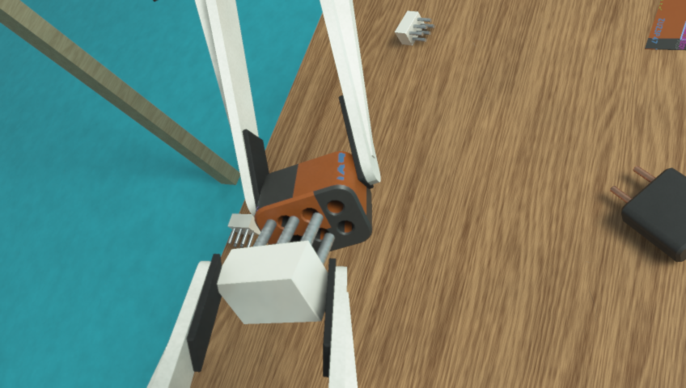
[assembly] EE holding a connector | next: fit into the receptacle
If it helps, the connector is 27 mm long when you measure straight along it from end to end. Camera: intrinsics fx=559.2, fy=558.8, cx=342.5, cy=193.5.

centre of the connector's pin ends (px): x=300, y=229
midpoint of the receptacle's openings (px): x=315, y=225
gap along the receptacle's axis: 3 mm
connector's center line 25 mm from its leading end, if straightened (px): x=291, y=292
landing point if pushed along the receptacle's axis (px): x=301, y=224
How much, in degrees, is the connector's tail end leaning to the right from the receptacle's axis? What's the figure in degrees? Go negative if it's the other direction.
-13
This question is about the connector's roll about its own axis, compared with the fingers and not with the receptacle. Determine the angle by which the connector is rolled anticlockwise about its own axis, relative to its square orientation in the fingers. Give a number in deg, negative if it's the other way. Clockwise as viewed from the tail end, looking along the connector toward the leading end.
26
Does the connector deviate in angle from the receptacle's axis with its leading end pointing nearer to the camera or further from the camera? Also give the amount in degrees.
nearer, 8°
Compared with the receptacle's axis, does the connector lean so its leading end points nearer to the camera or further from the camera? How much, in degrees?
nearer, 8°
